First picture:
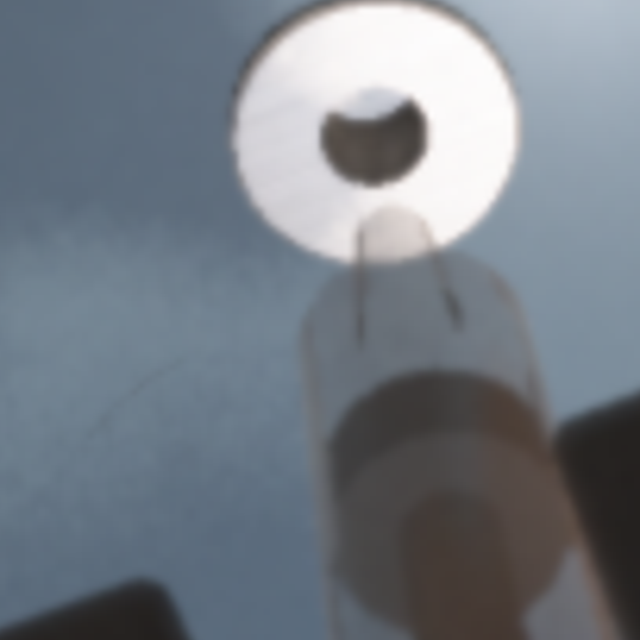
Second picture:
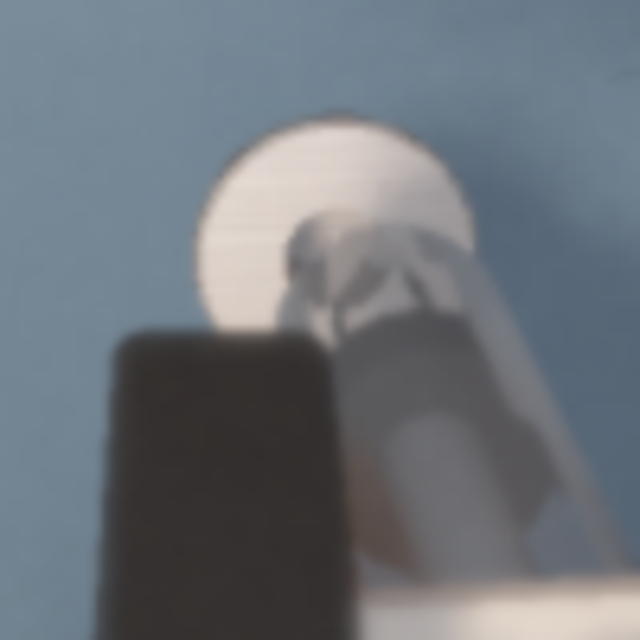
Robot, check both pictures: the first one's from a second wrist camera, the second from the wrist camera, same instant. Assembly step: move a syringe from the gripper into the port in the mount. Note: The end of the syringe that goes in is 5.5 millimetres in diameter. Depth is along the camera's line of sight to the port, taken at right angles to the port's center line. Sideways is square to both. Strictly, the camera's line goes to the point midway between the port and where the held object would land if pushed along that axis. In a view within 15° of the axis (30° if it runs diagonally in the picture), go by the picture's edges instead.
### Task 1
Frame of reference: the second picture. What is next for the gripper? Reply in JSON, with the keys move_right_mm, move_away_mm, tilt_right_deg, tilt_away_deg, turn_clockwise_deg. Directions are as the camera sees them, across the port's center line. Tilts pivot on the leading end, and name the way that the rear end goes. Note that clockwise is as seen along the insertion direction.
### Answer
{"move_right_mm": -1.3, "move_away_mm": 2.1, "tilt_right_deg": 1, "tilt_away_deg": 0, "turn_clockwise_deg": 0}
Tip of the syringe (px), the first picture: (392, 240)
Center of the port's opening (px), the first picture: (375, 137)
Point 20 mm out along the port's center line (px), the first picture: (399, 291)
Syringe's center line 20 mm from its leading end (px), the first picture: (426, 415)
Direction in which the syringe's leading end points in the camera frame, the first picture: [0.00, -0.46, 0.89]
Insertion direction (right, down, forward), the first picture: [0.01, -0.46, 0.89]
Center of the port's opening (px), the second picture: (337, 260)
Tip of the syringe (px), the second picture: (363, 262)
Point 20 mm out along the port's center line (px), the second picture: (379, 369)
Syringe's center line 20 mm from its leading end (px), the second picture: (405, 380)
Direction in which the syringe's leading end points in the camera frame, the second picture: [-0.04, -0.26, 0.96]
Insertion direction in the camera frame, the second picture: [-0.06, -0.26, 0.96]
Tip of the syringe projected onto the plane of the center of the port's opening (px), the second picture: (345, 220)
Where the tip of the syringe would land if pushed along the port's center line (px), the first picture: (382, 175)
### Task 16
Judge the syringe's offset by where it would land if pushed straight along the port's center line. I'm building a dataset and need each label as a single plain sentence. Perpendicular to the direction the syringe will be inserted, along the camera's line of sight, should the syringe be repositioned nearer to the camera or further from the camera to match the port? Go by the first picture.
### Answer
It should be repositioned nearer to the camera.
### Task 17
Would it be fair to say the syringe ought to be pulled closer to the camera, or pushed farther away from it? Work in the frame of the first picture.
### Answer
pulled
